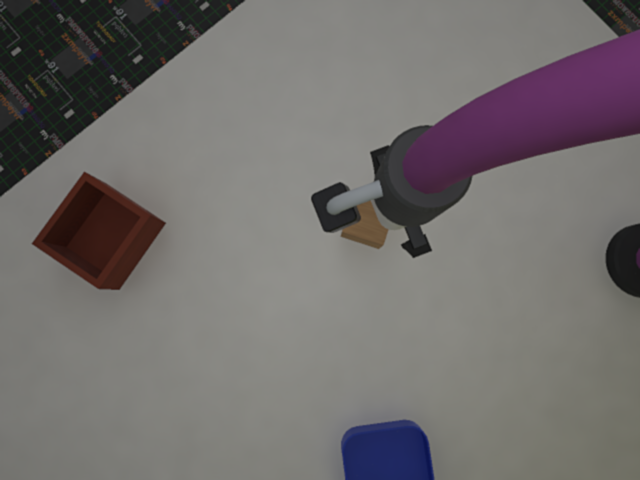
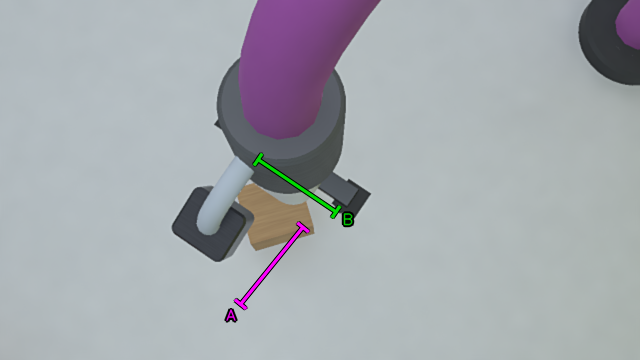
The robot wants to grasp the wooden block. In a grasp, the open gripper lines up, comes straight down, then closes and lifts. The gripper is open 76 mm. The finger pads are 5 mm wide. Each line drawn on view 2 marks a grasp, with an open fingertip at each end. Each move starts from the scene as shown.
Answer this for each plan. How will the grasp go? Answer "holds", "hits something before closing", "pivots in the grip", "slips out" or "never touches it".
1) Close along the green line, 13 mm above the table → slips out
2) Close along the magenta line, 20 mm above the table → hits something before closing
